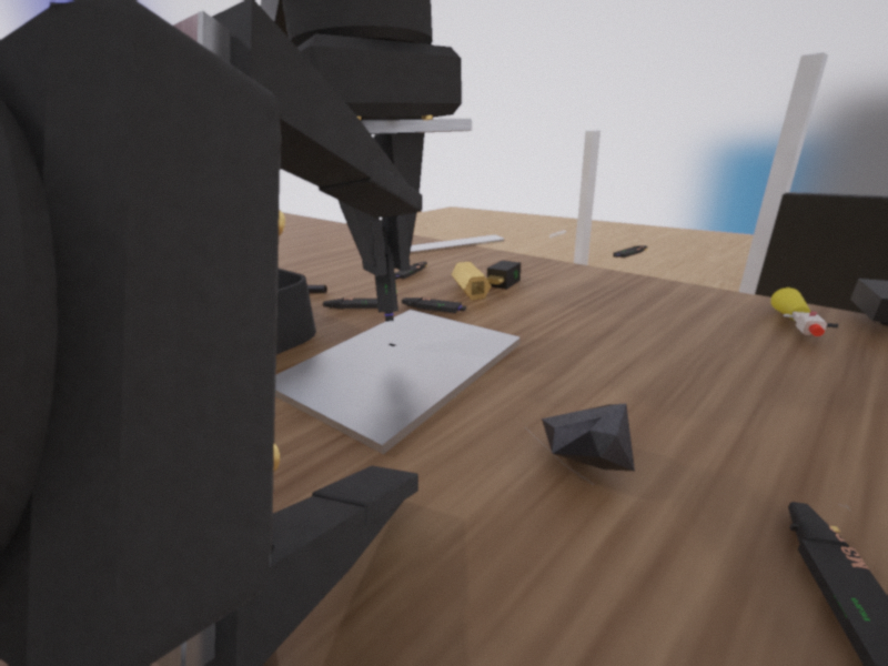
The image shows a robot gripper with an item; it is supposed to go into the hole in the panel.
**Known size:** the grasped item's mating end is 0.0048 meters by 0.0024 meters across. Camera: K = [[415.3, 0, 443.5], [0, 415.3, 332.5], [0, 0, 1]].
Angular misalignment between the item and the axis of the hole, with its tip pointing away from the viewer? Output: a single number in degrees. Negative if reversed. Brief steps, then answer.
If it were straight, the item would be seen about 68° from end-on
It's seen about 87° from end-on
Its upper end leans 87 - 68 = 19° away from the viewer, so its tip points toward the viewer
So: -19

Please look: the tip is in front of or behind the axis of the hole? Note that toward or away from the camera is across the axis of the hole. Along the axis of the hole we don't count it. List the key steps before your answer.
Tip at (389, 321), hole at (392, 344)
Gap along the axis ≈ 16.2 mm
Pushed straight in, it lands at (392, 348)
Its miss has a component of 3.8 px toward the viewer
Scale that way ≈ 0.8 px/mm
Offset = 3.8 / 0.8 = 4.7 mm
So: In front
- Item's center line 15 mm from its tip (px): (386, 292)
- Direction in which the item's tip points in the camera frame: [0.09, 0.99, 0.10]
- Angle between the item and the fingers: 19°
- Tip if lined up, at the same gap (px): (389, 318)
